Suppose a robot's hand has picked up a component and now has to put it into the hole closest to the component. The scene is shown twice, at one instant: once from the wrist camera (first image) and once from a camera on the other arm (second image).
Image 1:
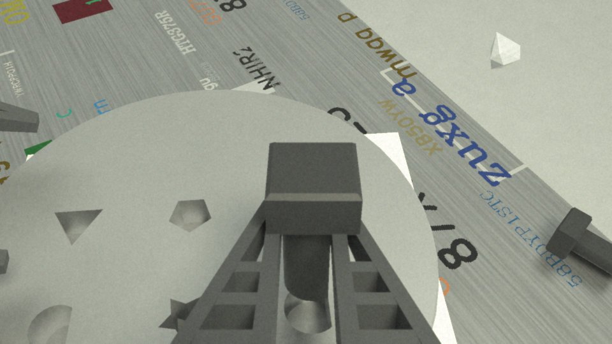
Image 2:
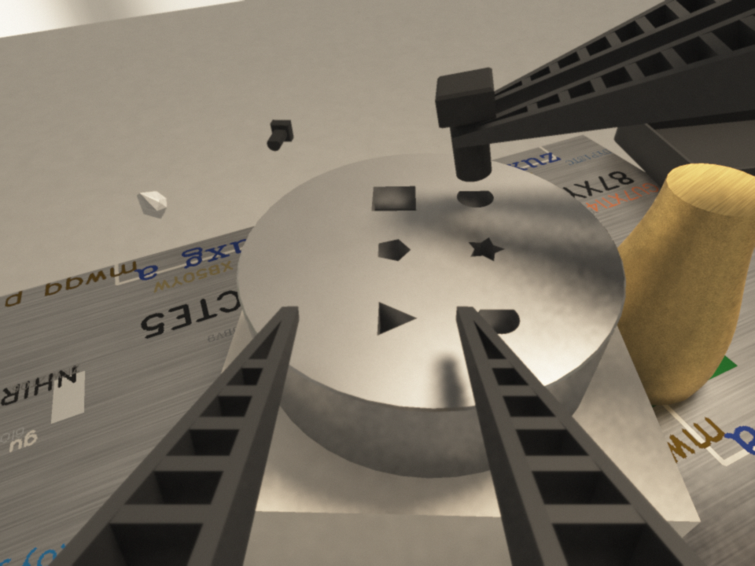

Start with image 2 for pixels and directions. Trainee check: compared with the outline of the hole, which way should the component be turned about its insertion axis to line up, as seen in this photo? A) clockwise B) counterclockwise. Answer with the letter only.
B
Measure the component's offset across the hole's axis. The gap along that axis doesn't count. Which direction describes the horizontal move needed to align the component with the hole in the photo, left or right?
Right
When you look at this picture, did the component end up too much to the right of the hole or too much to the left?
left
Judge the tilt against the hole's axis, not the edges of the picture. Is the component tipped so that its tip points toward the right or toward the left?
Its tip points toward the right.
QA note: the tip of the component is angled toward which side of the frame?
Right
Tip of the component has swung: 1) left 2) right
2
